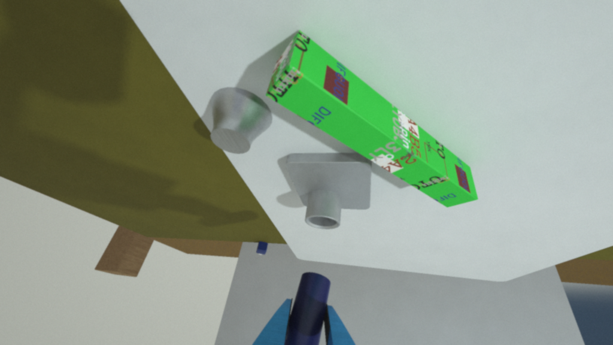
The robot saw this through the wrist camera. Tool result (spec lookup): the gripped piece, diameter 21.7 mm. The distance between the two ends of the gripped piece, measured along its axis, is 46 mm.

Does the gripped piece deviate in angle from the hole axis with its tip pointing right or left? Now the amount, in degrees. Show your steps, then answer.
Tip at x=316, y=280
30 mm back along its center line: x=305, y=325
If it were straight, that would be at x=310, y=328
The difference has a component of 5.7 px left
At about 1.55 px/mm, that's 5.7 / 1.55 = 3.7 mm
Its tail end leans asin(3.7 / 30) = 7° that way, so its tip points right
=> 7° right
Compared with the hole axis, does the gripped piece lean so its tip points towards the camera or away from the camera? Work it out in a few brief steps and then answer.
If it were straight, the gripped piece would be seen about 81° from end-on
It's seen about 66° from end-on
Its tail end leans 81 - 66 = 15° towards the camera, so its tip points away from the camera
=> away
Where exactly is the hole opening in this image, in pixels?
x=322, y=223
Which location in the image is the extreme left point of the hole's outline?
x=308, y=221
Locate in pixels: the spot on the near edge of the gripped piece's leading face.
x=317, y=273
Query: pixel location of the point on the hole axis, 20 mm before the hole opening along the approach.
x=319, y=247
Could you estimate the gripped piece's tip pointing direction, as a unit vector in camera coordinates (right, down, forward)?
[0.26, -0.65, 0.72]
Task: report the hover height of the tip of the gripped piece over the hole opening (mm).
43.4
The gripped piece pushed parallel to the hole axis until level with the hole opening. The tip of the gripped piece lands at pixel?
x=322, y=223
